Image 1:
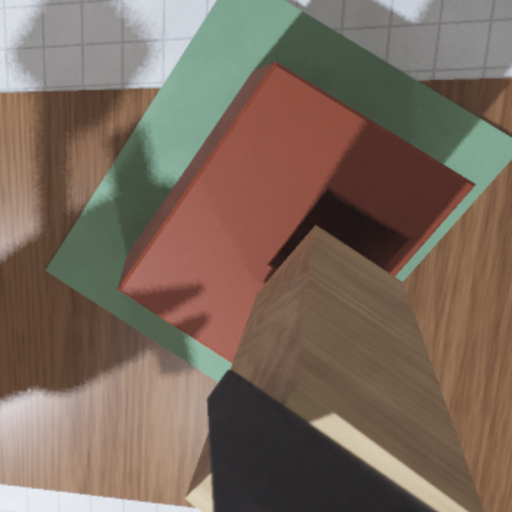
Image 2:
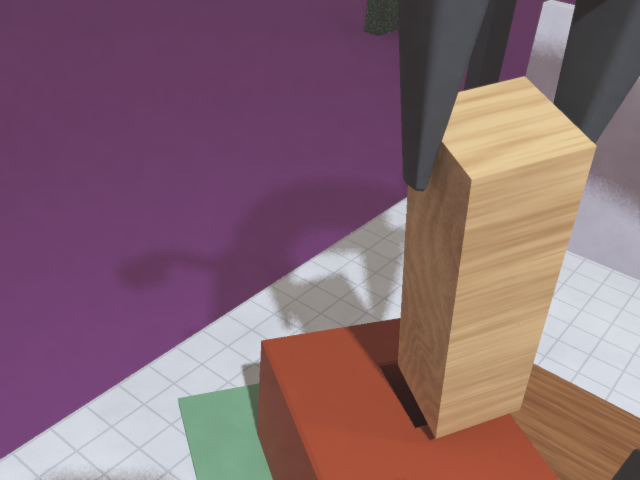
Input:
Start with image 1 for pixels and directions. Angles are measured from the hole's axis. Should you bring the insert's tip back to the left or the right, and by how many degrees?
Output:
The left, 14.3°
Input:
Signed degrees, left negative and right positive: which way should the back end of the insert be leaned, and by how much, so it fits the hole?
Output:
+14.3°
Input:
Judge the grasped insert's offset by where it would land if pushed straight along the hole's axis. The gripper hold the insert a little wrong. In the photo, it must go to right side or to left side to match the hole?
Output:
Right side
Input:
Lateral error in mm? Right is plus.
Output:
-6.8 mm
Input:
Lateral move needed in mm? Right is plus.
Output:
6.8 mm
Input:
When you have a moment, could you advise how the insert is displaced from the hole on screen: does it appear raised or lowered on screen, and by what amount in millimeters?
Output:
Lowered, 12.5 mm
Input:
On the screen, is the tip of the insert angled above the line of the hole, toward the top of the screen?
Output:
Yes
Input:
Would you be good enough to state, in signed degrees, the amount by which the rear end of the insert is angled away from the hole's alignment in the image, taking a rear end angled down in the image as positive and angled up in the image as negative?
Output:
+2.6°
